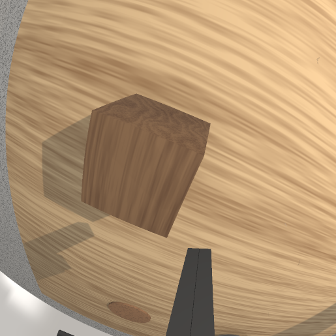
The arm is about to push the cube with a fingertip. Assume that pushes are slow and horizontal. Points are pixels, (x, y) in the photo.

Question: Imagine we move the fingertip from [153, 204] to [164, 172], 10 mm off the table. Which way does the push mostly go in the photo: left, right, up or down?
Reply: up

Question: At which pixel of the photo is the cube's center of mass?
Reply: [147, 158]

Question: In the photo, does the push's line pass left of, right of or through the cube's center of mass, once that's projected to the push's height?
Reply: Right of it

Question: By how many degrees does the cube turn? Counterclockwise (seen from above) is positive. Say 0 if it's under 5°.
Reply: 19
